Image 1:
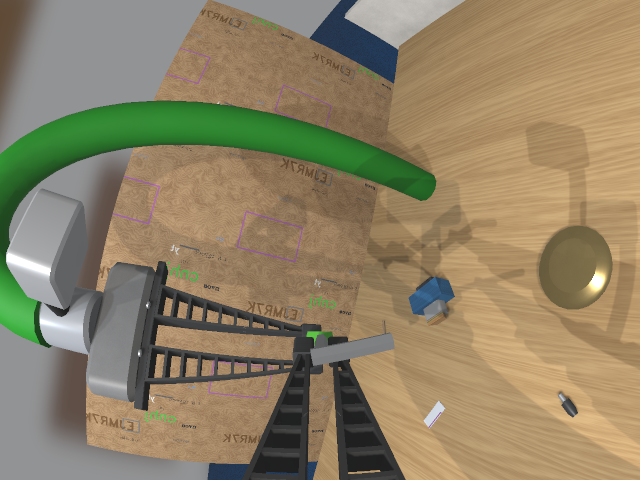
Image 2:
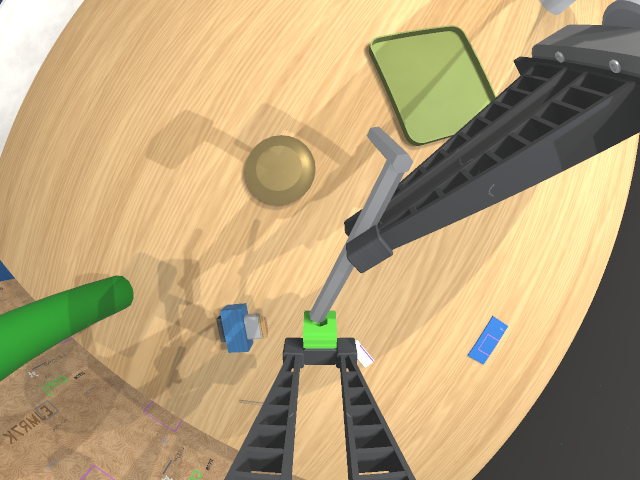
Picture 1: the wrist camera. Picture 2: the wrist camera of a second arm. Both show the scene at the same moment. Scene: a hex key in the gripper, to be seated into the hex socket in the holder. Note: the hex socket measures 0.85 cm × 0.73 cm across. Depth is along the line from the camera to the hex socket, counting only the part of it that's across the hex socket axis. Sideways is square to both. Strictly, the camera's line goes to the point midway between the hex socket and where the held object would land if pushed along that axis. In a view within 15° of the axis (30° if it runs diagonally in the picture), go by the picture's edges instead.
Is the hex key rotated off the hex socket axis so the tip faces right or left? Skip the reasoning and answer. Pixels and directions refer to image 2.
Left
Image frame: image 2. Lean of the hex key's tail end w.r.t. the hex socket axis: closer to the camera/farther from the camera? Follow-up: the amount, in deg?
9° closer
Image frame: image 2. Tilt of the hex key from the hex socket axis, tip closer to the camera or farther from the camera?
Farther
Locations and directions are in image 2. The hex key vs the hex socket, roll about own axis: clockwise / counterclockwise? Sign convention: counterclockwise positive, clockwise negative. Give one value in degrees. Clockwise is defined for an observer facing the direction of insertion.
10
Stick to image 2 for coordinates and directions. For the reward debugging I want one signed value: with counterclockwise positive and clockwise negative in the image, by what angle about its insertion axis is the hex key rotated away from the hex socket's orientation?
10°
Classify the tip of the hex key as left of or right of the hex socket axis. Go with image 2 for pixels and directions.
Left
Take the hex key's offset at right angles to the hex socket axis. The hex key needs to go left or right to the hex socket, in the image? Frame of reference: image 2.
Right
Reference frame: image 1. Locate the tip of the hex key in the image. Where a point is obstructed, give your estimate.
(321, 339)
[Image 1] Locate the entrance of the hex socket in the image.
(320, 342)
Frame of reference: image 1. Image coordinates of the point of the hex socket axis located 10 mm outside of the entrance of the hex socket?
(322, 338)
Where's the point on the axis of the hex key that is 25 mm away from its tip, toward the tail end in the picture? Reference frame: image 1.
(321, 342)
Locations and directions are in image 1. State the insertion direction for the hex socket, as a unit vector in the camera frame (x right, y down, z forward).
[-0.14, 0.56, 0.82]
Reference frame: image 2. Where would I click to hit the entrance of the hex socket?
(320, 321)
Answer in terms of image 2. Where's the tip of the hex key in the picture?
(316, 317)
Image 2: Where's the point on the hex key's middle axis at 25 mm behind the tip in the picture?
(336, 281)
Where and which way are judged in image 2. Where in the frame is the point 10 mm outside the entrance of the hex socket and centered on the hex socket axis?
(320, 304)
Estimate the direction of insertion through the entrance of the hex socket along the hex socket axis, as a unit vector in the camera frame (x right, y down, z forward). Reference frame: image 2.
[0.00, 0.91, 0.41]
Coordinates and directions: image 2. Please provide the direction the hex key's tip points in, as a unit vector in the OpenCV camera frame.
[-0.35, 0.78, 0.52]
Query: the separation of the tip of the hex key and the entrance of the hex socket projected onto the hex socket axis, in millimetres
2.2
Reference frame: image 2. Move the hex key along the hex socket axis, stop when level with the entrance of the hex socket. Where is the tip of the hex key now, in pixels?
(316, 321)
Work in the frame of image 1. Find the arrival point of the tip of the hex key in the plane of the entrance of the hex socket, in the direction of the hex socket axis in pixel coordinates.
(320, 340)
